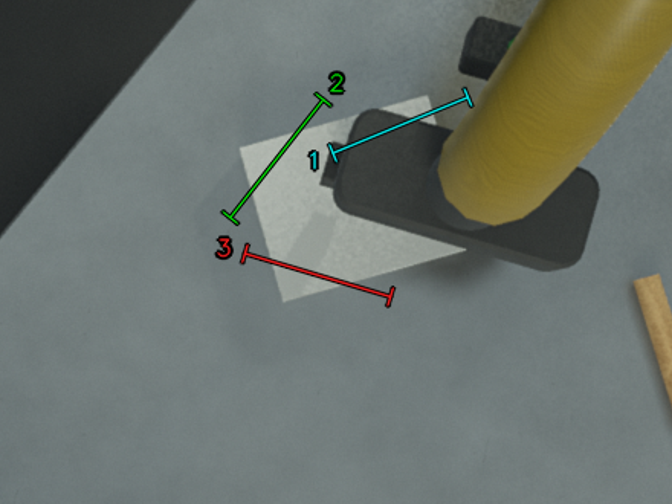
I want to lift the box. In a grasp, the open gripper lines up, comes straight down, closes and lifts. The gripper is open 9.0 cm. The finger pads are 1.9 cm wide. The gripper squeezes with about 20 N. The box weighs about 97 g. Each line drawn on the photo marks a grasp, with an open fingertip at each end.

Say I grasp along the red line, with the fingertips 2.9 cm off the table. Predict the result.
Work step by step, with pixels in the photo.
Open fingertips: (245, 253) and (390, 296)
Way in: clear.
The fingers overlap it by 0.6 cm from their tips.
They meet a corner or a slope.
That's too steep for friction to hold.
Answer: It slips out as the fingers close.
